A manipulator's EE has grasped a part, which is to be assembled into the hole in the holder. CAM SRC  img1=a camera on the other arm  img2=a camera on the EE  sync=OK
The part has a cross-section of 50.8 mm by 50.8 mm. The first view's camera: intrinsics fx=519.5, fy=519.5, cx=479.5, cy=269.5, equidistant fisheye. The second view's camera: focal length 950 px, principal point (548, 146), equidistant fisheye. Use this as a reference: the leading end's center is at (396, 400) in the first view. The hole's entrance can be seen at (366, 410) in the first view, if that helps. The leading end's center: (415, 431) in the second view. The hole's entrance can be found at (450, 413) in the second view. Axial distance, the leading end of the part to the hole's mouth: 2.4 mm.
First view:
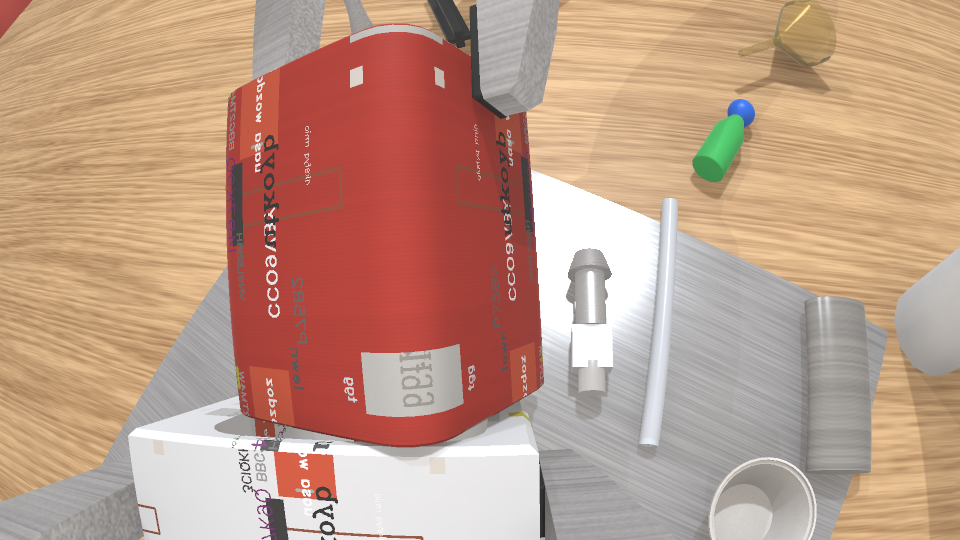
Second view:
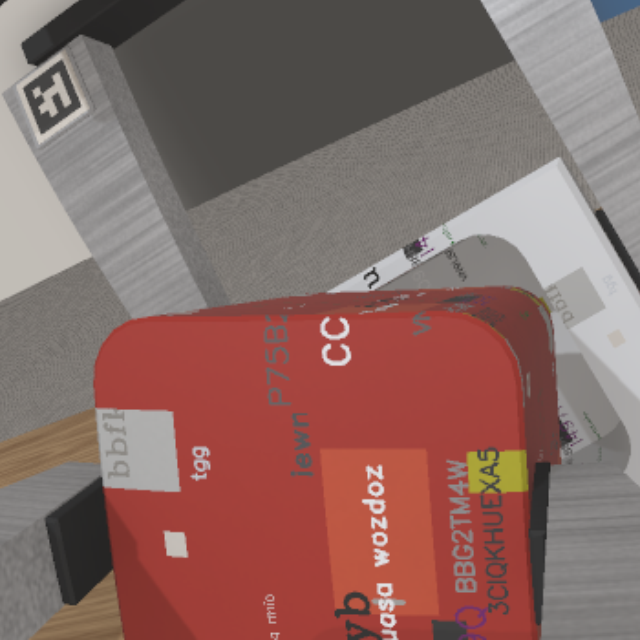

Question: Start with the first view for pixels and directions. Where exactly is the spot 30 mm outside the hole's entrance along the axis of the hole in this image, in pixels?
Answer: (361, 269)
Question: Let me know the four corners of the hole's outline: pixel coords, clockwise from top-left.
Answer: (197, 431), (299, 390), (490, 390), (485, 441)
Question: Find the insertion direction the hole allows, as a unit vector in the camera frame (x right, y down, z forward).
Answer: [0.03, 1.00, -0.07]
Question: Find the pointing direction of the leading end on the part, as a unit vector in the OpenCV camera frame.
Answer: [0.06, 1.00, -0.01]
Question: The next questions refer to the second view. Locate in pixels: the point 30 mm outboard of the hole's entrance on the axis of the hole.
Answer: (420, 461)
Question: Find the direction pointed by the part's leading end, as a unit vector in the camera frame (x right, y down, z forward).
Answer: [0.06, 0.10, 0.99]
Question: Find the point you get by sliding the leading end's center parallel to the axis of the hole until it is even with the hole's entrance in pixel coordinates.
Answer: (418, 428)
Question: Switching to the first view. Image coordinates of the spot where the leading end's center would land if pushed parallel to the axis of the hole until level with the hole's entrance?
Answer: (396, 411)
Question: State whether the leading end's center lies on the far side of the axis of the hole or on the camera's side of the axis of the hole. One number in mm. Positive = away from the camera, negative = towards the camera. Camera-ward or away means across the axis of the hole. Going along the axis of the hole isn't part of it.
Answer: -1.8
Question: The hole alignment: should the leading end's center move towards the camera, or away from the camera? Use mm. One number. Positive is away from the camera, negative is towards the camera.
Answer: +1.8
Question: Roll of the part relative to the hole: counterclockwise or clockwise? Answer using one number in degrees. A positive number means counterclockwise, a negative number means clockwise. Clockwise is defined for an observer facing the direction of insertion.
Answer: -27
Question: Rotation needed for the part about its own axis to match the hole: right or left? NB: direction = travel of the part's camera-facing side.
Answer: Right
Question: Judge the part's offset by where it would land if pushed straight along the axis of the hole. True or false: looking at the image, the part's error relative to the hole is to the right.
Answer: True
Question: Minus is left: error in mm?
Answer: 6.3 mm
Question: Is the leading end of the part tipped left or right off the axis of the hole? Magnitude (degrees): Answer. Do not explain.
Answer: Right, 2°
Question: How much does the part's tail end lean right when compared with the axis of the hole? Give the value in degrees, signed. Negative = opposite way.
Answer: -2
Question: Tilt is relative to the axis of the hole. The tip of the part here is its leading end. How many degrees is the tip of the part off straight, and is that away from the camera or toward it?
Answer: 3°, away from the camera
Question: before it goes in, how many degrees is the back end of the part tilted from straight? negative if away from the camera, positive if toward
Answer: +3°
